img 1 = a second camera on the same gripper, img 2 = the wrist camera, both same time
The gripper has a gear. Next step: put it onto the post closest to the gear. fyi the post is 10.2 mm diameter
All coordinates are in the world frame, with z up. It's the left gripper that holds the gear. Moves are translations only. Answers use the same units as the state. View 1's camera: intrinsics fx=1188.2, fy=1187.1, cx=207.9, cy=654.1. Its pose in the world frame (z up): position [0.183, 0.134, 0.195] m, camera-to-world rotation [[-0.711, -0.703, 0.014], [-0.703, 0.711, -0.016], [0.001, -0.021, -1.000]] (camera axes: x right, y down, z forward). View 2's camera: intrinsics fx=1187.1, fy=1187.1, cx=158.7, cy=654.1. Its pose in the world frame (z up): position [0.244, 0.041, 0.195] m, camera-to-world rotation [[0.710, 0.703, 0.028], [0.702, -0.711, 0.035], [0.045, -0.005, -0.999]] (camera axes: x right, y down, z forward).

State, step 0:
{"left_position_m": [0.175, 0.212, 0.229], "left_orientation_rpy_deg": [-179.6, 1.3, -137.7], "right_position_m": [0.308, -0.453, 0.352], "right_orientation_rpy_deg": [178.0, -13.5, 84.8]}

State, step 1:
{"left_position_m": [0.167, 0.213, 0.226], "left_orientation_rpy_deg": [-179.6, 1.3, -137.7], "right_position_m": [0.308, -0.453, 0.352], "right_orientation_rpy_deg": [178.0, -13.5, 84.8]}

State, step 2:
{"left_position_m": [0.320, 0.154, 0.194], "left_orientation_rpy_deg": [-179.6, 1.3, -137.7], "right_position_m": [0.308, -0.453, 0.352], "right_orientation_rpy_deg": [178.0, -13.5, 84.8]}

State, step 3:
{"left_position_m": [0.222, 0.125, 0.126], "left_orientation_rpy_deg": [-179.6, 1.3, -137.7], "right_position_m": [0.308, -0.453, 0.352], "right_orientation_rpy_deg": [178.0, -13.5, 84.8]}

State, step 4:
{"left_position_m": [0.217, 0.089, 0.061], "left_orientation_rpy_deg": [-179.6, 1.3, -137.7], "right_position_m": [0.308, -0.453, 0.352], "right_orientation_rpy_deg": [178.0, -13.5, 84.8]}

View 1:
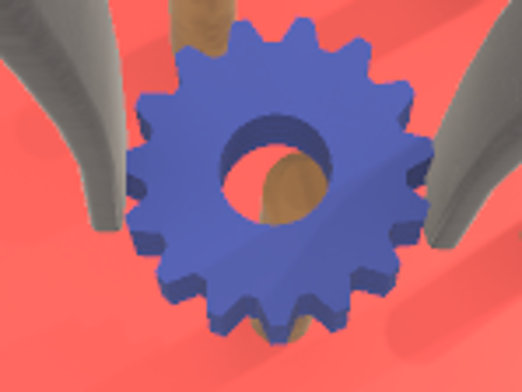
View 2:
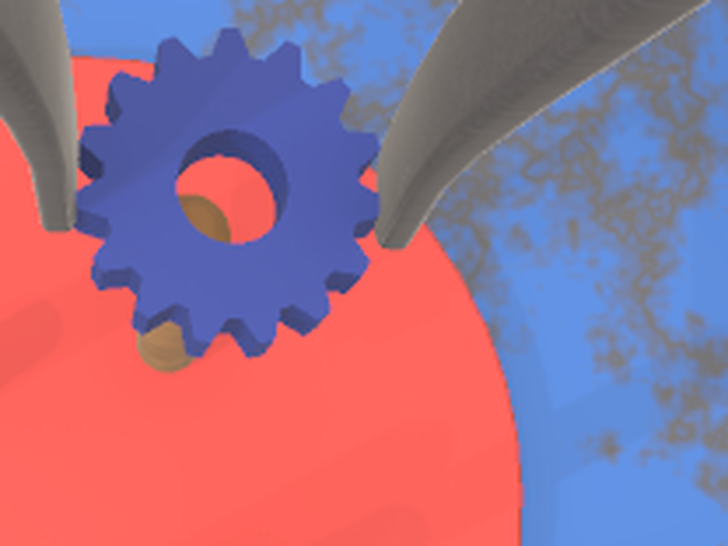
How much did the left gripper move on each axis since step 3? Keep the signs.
[-0.005, -0.036, -0.065]
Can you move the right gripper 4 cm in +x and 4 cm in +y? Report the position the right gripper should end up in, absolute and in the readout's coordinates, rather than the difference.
[0.348, -0.413, 0.352]
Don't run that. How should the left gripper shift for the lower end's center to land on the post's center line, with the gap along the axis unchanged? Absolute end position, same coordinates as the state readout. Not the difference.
[0.216, 0.085, 0.061]
